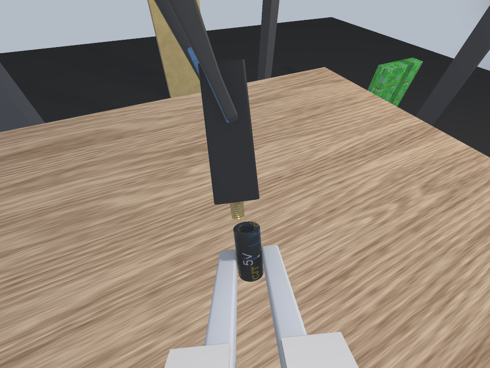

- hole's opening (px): (246, 227)
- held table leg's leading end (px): (238, 217)
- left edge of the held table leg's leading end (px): (231, 217)
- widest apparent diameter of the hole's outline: 16 px
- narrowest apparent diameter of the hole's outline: 8 px
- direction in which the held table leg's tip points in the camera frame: [0.09, 0.94, 0.32]
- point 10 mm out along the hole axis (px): (245, 212)
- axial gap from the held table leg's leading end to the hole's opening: 7 mm
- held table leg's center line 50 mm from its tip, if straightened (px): (228, 130)
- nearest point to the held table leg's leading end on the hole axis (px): (245, 217)
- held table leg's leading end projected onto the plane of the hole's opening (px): (239, 227)
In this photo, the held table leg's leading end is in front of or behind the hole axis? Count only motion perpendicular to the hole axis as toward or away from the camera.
behind
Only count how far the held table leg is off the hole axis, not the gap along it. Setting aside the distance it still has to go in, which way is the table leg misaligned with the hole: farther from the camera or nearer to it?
Farther
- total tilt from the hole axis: 0 degrees
